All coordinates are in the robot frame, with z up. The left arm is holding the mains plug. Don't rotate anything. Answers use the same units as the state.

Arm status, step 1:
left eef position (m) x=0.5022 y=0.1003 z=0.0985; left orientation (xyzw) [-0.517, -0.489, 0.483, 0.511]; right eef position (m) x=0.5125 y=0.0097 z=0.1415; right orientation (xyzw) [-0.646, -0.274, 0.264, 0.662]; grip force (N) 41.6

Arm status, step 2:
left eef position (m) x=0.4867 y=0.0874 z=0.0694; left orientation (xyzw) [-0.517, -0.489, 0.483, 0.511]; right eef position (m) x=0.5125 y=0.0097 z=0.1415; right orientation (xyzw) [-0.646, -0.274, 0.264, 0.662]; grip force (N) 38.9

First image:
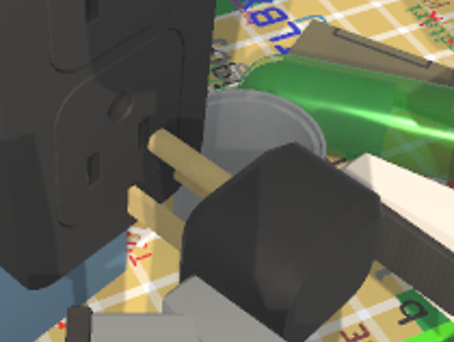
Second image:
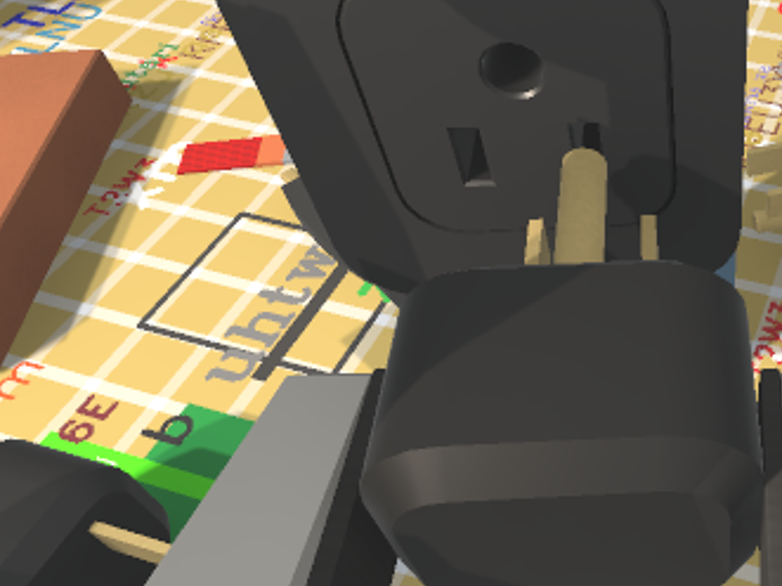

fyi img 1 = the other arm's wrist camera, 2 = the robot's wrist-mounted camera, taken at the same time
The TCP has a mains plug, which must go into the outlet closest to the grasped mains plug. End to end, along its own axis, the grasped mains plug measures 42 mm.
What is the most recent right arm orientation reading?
[-0.646, -0.274, 0.264, 0.662]

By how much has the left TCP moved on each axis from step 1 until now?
x=-0.0155 y=-0.0129 z=-0.0291

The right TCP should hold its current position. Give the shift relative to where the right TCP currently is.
x=0.0000 y=0.0000 z=0.0000
